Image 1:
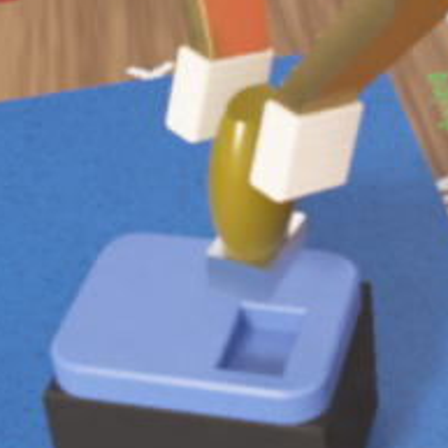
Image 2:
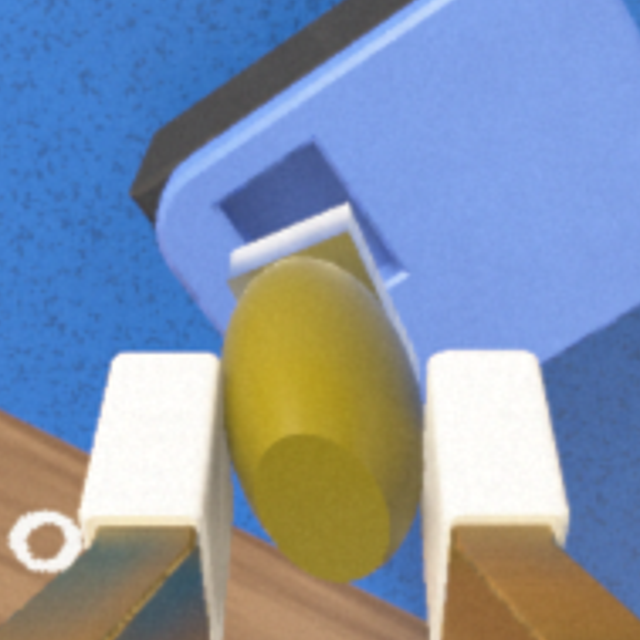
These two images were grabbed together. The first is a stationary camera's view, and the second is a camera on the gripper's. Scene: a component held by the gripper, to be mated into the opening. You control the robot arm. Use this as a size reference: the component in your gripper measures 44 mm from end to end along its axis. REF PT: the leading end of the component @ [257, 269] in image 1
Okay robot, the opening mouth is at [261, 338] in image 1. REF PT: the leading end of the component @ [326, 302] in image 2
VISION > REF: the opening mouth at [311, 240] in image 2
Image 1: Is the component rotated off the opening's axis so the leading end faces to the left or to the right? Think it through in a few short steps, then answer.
Leading end at [257, 269]
30 mm back along its center line: [254, 157]
If it were straight, that would be at [244, 156]
The difference has a component of 9.9 px to the right
At about 4.9 px/mm, that's 9.9 / 4.9 = 2.0 mm
Its tail end leans asin(2.0 / 30) = 4° that way, so its leading end points to the left
Answer: Left
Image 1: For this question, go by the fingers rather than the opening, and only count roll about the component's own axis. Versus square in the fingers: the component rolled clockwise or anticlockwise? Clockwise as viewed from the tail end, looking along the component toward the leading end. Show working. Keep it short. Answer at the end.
Across its leading end, its midline runs from [229, 261] to [284, 277]
Square in the fingers, that would run from [237, 254] to [277, 284]
So it's rolled about 23° anticlockwise
Answer: Anticlockwise
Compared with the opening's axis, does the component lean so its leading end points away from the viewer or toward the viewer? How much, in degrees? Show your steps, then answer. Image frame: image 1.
Leading end at [257, 269]
30 mm back along its center line: [254, 157]
If it were straight, that would be at [244, 156]
The difference has a component of 1.8 px toward the viewer
At about 2.86 px/mm, that's 1.8 / 2.86 = 0.6 mm
Its tail end leans asin(0.6 / 30) = 1° that way, so its leading end points away from the viewer
Answer: 1° away
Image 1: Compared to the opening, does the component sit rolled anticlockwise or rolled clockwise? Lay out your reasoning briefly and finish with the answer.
Across its leading end, its midline runs from [229, 261] to [284, 277]
Matched to the opening, that would run from [228, 264] to [286, 274]
So it's rolled about 10° clockwise
Answer: Clockwise
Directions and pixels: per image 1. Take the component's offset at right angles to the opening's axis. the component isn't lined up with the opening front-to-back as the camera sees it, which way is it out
back, away from the camera
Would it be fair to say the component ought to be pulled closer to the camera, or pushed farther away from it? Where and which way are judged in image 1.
pulled
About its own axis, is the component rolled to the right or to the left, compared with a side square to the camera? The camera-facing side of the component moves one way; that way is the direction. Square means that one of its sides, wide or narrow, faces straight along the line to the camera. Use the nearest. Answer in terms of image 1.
Left
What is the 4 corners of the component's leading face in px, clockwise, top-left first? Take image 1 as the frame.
[248, 235], [302, 251], [266, 304], [210, 288]
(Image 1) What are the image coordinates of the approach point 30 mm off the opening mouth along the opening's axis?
[249, 232]
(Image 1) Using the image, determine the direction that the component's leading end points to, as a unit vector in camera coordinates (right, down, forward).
[0.00, 0.83, 0.56]
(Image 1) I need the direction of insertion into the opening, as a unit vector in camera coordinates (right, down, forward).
[0.07, 0.84, 0.54]
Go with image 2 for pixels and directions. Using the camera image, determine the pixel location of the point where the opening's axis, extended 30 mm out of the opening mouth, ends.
[322, 325]
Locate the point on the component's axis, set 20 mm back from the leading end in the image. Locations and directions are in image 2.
[325, 379]
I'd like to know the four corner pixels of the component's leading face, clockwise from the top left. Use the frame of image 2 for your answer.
[238, 251], [346, 206], [412, 350], [308, 391]
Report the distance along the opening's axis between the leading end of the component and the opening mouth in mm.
18.2 mm
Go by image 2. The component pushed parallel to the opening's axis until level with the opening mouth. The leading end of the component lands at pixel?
[319, 253]
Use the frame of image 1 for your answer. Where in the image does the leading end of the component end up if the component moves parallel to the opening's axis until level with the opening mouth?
[264, 332]
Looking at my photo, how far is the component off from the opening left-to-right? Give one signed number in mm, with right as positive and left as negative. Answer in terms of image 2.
+0.7 mm
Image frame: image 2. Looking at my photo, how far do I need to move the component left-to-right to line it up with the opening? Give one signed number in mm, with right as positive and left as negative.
-0.7 mm
